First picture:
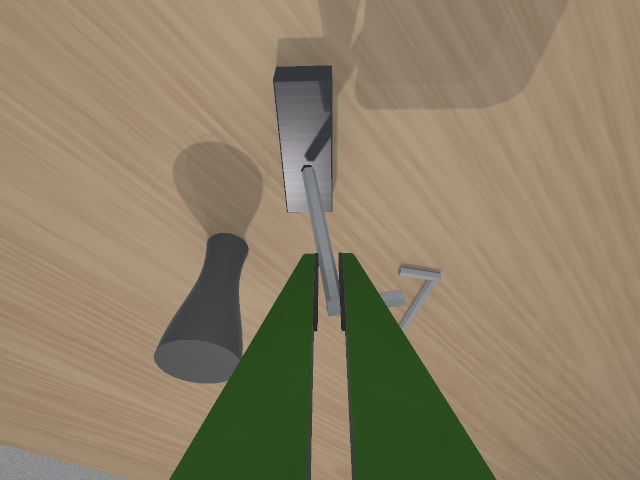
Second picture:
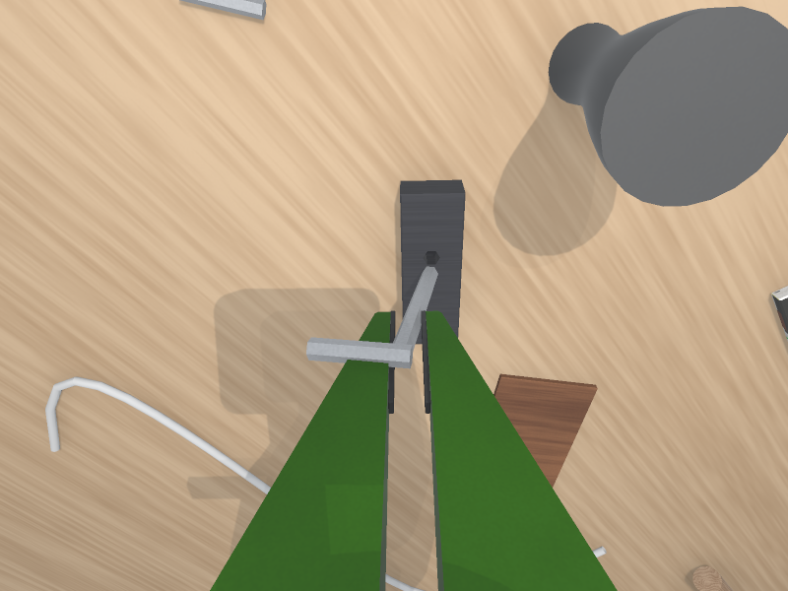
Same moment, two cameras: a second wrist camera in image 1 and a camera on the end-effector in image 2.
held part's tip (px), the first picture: (308, 171)
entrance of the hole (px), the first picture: (307, 170)
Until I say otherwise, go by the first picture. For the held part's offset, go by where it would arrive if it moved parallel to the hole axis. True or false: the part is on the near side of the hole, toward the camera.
True
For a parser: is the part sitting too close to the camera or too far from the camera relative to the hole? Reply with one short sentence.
It is too close to the camera.
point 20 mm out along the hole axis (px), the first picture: (306, 197)
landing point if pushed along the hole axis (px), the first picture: (308, 164)
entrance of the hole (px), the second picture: (431, 257)
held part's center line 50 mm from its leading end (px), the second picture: (409, 330)
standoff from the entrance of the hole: 5.6 mm
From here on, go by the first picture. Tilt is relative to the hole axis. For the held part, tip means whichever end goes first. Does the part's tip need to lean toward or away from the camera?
It needs to lean away from the camera.
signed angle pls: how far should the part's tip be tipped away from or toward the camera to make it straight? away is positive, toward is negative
+10°
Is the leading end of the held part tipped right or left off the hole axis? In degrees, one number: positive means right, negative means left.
-10
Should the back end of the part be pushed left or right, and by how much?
Left, 10°
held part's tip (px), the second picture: (430, 273)
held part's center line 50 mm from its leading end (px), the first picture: (328, 268)
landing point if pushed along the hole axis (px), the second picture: (429, 265)
